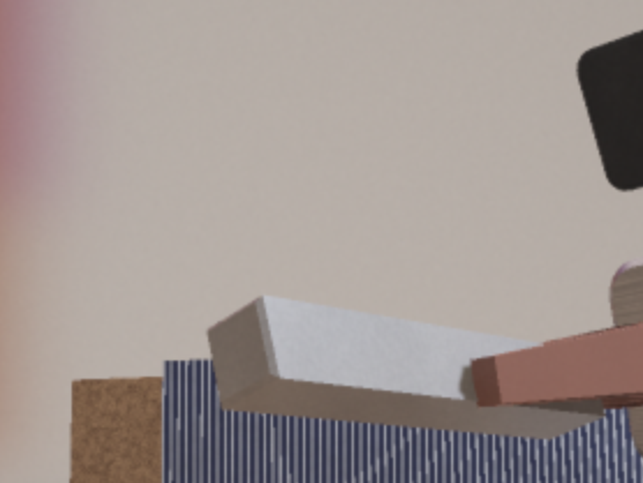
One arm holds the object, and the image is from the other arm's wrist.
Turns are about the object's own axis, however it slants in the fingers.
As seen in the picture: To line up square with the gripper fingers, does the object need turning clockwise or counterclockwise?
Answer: clockwise
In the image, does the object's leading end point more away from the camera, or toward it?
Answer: toward
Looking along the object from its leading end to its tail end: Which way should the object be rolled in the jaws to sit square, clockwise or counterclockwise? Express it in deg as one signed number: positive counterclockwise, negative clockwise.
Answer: -14
